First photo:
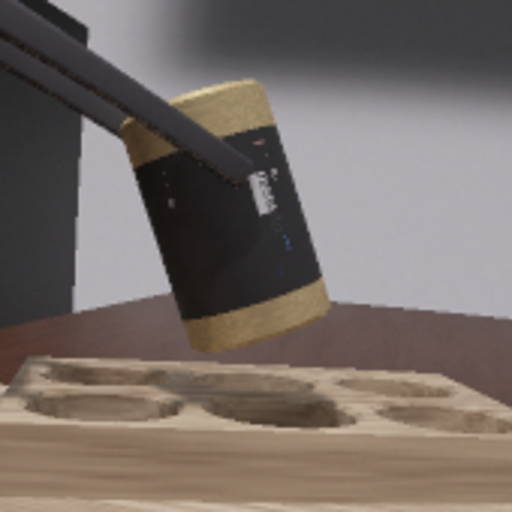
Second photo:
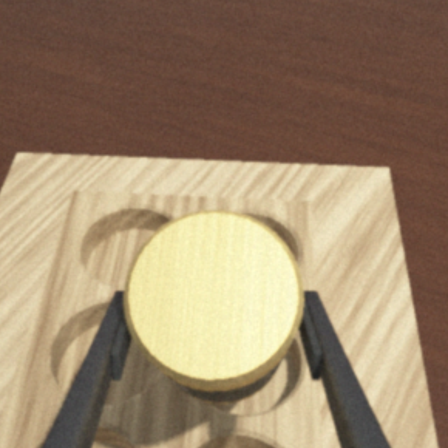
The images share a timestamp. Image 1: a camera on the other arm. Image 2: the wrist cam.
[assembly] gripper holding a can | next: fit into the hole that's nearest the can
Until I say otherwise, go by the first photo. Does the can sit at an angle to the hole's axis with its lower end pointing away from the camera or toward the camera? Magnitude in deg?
Away, 4 deg

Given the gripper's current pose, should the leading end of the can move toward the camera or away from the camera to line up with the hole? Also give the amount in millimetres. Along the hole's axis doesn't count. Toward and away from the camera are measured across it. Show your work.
The first photo: lower end at (262,330), hole at (282,409)
The second photo: lower end at (221,339), hole at (243,355)
Let g be the gap along the axis, d the offset away from the first photo's camera, and s the offset to the right in the first photo
s ≈ -9.4 mm
In the first photo it looks 28.6 mm out along the axis: 0.98 g + 0.2 d = 28.6
In the second photo it looks -9.6 mm across the axis (right is positive): -0.98 d + 0.19 s = -9.6
Solving: g = 27.6 mm, d = 8.0 mm
=> Toward, 8.0 mm

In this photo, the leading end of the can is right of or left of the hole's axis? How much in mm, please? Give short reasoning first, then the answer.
Lower end at (262,330), hole at (282,409)
Gap along the axis ≈ 27.6 mm
Pushed straight in, it lands at (257,403)
Its miss has a component of 25.4 px left
Scale that way ≈ 2.71 px/mm
Offset = 25.4 / 2.71 = 9.4 mm
=> Left, 9.4 mm

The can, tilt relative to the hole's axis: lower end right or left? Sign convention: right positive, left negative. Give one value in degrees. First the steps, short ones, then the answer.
Lower end at (262,330)
50 mm back along its center line: (221,199)
If it were straight, that would be at (270,194)
The difference has a component of 48.7 px left
At about 2.77 px/mm, that's 48.7 / 2.77 = 17.6 mm
Its tail end leans asin(17.6 / 50) = 21° that way, so its lower end points right
=> +21
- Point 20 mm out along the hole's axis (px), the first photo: (286,355)
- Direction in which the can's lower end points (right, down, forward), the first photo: [0.30, 0.92, 0.24]
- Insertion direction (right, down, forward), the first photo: [-0.06, 0.98, 0.21]
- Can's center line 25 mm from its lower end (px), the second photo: (219,329)
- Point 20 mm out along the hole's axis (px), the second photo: (244,334)
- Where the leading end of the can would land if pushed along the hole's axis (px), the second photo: (221,369)

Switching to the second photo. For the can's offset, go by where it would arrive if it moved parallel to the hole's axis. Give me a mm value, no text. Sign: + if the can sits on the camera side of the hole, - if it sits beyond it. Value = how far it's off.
7.3

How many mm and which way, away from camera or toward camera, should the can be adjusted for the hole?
7.3 mm away from the camera.
